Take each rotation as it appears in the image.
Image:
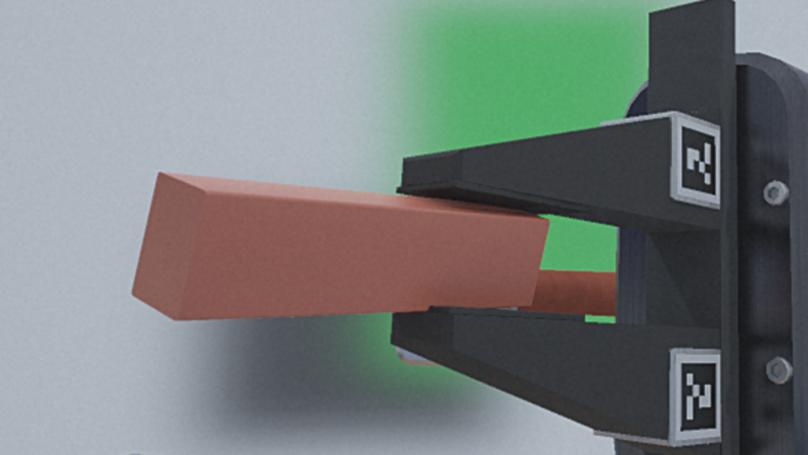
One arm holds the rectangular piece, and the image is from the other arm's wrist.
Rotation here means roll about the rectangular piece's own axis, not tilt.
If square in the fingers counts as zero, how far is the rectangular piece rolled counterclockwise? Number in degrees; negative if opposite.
-16
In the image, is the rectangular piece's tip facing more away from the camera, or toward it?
Toward
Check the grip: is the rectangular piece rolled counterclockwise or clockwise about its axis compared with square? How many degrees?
Clockwise, 16°
